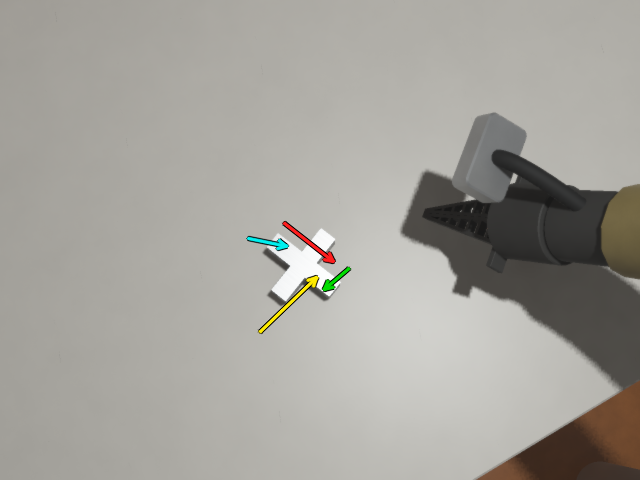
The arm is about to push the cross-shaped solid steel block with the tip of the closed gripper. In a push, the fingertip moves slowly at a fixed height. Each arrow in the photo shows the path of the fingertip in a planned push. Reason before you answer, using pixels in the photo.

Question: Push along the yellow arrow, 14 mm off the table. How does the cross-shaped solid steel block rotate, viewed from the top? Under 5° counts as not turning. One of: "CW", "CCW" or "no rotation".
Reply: Center of mass: (303, 266)
Path: (260, 331) to (316, 277)
Looking along the push, its line passes 17 mm right of the center of mass.
Pushing on the right turns it counterclockwise.
Answer: CCW
